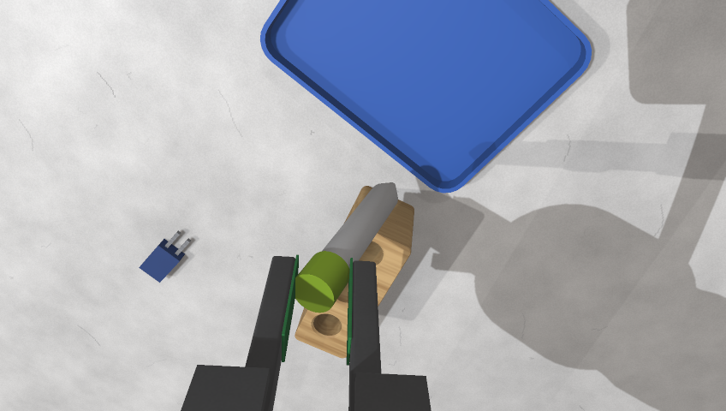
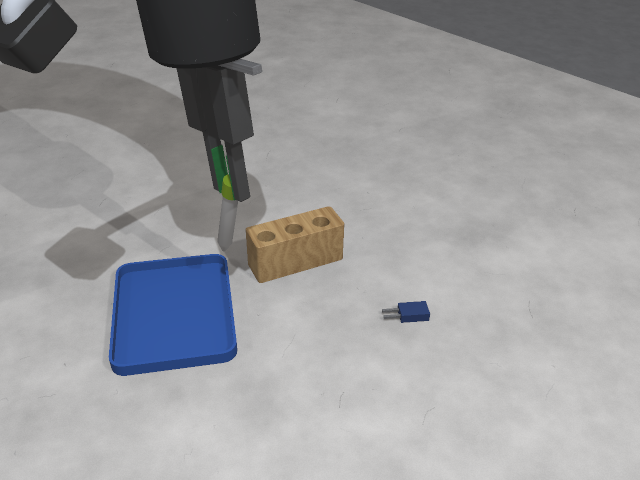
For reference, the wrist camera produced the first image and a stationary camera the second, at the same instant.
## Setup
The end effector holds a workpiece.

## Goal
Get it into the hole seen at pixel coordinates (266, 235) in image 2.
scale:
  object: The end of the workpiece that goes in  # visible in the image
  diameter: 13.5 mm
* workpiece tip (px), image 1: [392, 185]
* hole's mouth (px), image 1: [367, 254]
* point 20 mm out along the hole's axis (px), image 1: [362, 278]
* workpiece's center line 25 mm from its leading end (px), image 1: [374, 209]
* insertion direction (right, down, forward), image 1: [0.13, -0.49, 0.86]
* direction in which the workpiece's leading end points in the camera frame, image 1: [0.36, -0.46, 0.81]
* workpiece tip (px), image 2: [223, 250]
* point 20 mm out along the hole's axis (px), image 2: [265, 218]
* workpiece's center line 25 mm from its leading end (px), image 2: [226, 231]
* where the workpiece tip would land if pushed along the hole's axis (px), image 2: [223, 251]
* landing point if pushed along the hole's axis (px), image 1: [392, 184]

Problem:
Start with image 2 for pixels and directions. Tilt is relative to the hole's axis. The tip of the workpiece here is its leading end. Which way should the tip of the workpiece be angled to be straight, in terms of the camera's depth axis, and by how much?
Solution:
Toward the camera, 10.5°

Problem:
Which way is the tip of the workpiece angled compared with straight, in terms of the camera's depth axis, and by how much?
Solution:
Away from the camera, 10.5°

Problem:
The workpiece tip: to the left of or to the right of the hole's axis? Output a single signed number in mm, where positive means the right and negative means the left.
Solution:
-40

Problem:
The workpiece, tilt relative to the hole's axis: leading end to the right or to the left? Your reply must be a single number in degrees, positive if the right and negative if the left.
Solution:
-8.9

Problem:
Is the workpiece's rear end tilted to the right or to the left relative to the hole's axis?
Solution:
right

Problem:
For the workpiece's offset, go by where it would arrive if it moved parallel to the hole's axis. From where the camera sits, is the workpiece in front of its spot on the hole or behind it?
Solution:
in front

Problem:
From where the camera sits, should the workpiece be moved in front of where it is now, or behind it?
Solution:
behind

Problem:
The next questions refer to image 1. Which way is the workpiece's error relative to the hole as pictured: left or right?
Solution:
Right
